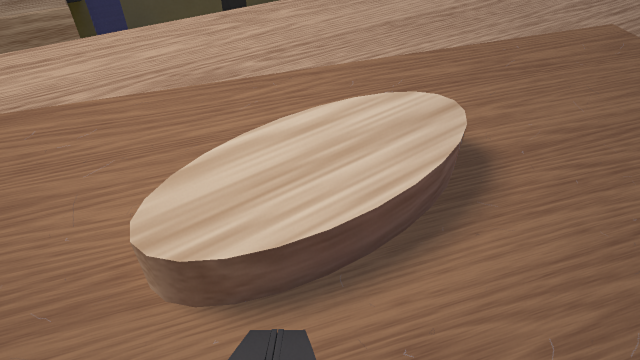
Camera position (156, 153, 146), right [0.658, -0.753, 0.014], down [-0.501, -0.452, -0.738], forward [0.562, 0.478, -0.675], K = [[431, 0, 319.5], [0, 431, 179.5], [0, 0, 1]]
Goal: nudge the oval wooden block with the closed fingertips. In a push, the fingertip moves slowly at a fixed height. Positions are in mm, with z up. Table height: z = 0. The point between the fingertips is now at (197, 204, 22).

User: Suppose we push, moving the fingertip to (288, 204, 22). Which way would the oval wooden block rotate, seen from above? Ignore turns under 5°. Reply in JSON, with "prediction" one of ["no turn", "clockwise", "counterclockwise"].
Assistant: {"prediction": "no turn"}

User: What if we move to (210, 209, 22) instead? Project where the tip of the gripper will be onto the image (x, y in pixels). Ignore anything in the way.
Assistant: (294, 299)

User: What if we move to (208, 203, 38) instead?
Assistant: (305, 285)
